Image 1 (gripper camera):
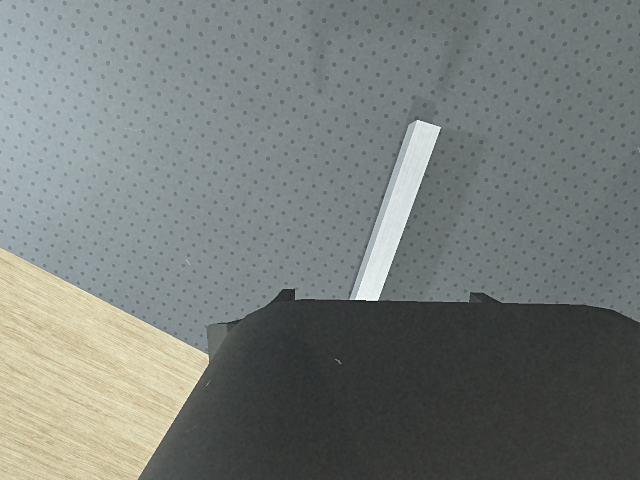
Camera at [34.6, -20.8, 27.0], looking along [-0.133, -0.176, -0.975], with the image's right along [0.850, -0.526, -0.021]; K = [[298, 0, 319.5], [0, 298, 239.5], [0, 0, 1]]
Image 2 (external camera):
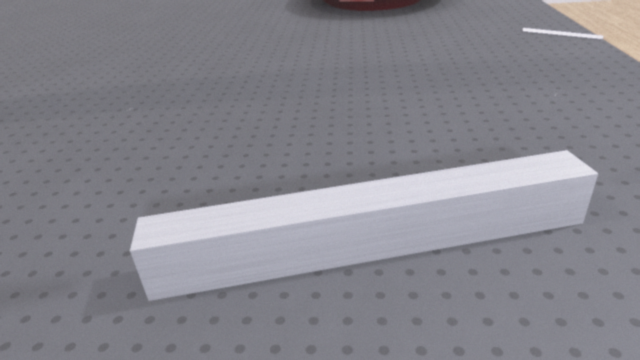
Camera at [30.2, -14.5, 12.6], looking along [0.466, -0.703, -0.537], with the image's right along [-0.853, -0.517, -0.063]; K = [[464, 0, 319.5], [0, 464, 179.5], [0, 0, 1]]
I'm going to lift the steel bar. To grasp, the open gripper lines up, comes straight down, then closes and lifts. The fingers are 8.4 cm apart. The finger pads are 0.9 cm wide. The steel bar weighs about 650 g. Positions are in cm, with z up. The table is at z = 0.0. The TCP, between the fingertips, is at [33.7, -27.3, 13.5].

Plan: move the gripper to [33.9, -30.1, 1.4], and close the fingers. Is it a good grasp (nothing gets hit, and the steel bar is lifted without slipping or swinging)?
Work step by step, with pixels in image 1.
Open fingertips: [327, 267] and [421, 268]
Their height above the table: 1.4 cm
Way in: clear.
The fingers overlap it by 1.0 cm from their tips.
Width at the pads: 2.2 cm
Once gripped, the pads press on it about 15° from head-on.
Weight: about 650 g
Center of mass: [388, 228], 3.7 cm horizontally from the middle of where it's gripped
That's more twist than the pads can resist.
Answer: No

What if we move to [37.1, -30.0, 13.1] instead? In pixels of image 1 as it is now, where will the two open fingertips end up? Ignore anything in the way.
[382, 304] and [552, 308]

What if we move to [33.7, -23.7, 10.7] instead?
[265, 225] and [417, 227]

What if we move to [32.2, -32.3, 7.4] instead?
[323, 328] and [440, 331]
